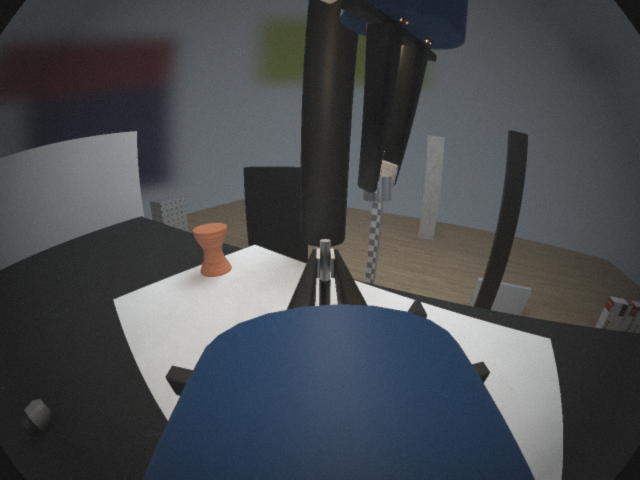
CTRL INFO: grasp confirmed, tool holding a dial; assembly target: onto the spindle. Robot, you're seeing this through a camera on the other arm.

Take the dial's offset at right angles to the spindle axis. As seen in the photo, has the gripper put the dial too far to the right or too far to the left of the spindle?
It has put it too far to the right.
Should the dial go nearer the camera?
Yes
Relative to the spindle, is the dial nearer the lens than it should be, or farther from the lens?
Farther
